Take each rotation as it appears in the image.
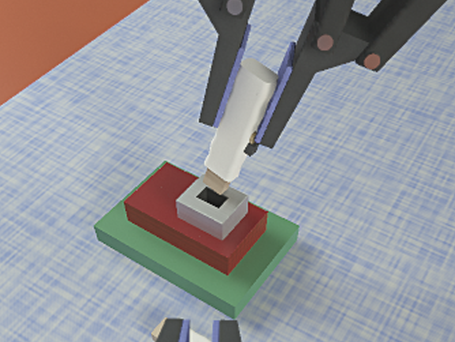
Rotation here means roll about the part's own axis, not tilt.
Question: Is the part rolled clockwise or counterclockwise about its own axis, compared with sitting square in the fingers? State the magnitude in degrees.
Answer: Clockwise, 26°
